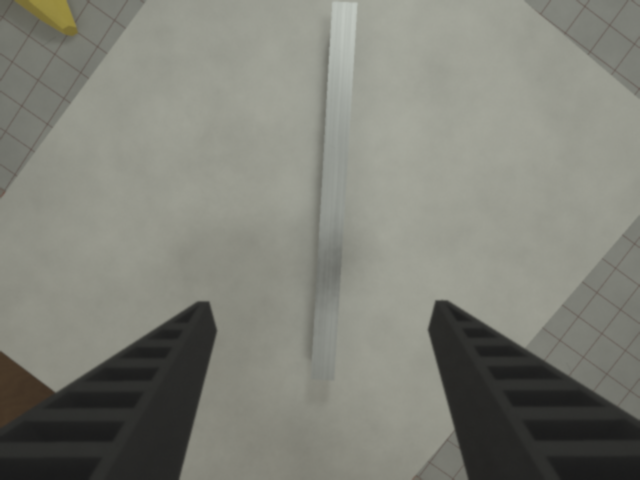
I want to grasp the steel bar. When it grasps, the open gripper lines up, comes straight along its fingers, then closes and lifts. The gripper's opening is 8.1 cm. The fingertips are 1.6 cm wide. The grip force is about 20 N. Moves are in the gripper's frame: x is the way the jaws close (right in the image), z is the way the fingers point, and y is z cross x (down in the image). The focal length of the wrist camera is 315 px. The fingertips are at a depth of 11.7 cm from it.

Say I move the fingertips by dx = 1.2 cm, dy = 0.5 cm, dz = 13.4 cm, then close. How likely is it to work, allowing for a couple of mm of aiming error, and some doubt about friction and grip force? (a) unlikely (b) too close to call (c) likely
b
